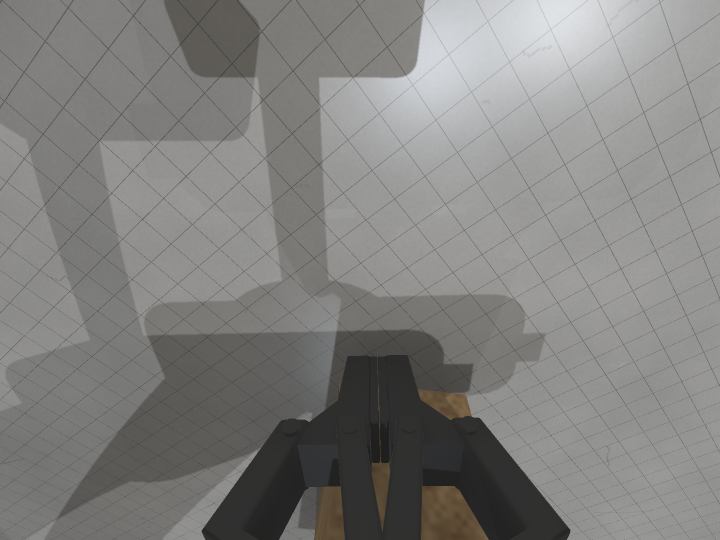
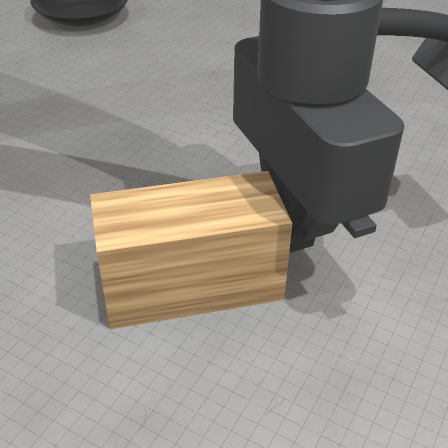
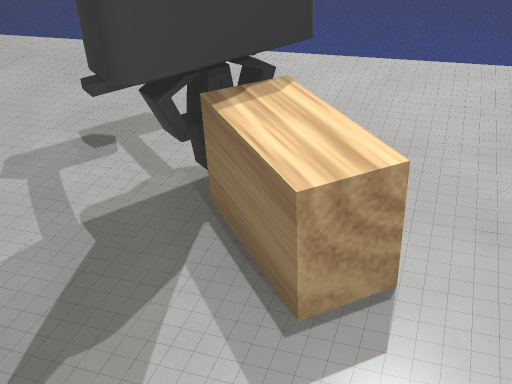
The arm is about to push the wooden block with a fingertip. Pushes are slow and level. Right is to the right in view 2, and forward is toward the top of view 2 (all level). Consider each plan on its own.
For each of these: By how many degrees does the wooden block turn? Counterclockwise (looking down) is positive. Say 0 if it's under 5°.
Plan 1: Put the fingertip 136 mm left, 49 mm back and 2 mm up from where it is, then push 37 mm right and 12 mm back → 17
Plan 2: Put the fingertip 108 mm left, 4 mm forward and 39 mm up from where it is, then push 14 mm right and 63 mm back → 51
